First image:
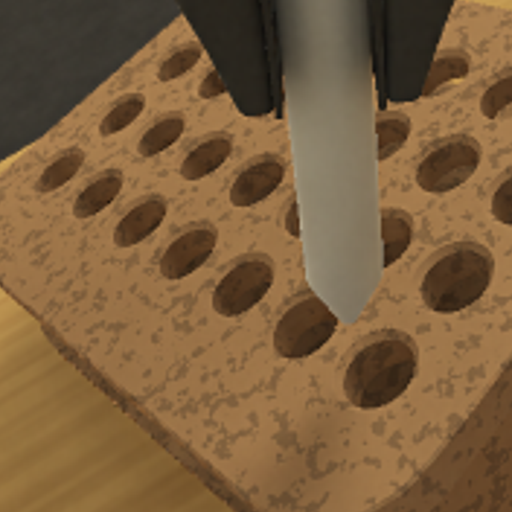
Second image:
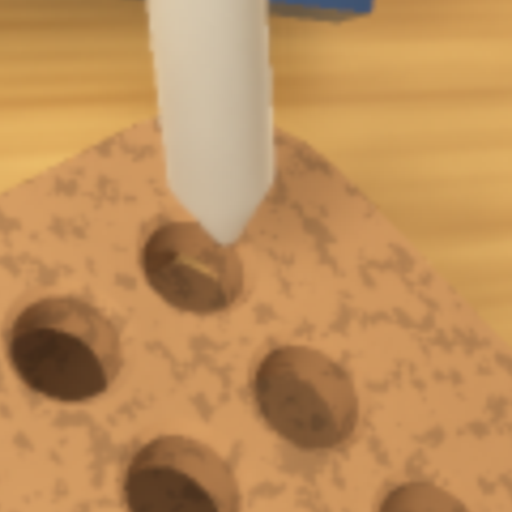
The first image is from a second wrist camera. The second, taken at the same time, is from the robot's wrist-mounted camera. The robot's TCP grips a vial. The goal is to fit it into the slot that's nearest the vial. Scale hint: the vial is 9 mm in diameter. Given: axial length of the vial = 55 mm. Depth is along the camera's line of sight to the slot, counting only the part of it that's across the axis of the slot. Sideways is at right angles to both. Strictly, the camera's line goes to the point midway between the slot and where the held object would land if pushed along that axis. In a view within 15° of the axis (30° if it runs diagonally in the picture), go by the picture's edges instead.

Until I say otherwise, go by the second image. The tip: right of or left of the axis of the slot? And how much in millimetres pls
right, 1.2 mm
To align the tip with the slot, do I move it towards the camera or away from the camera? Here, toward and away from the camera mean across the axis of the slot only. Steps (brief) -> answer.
The second image: tip at (226, 233), slot at (197, 259)
The first image: tip at (348, 316), slot at (375, 368)
Let g be the gap along the axis, d the offset away from the second image's camera, and s the offset to the right in the second image
s ≈ 1.2 mm
In the second image it looks 3.0 mm out along the axis: 0.64 g + 0.77 d = 3.0
In the first image it looks 6.7 mm out along the axis: 0.7 g - 0.47 d + 0.55 s = 6.7
Solving: g = 7.2 mm, d = -2.1 mm
Final answer: away
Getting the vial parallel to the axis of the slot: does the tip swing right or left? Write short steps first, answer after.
Tip at (226, 233)
20 mm back along its center line: (212, 67)
If it were straight, that would be at (308, 80)
The difference has a component of 90.7 px left
At about 12.79 px/mm, that's 90.7 / 12.79 = 7.1 mm
Its tail end leans asin(7.1 / 20) = 21° that way, so its tip points right
Final answer: left
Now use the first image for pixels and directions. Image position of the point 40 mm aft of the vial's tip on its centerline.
(326, 50)
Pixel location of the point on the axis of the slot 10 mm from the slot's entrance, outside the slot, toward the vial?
(340, 318)
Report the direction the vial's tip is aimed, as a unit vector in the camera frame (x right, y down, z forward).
[0.03, 0.82, 0.57]
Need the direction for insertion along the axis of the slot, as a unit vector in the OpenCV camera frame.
[0.40, 0.76, 0.51]
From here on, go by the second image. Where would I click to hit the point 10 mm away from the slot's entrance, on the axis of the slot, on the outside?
(233, 190)
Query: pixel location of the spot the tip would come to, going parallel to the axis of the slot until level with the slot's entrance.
(199, 283)
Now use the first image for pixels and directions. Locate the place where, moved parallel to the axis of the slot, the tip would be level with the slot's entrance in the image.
(373, 353)
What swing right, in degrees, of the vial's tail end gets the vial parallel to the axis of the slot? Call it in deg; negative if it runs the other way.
-19
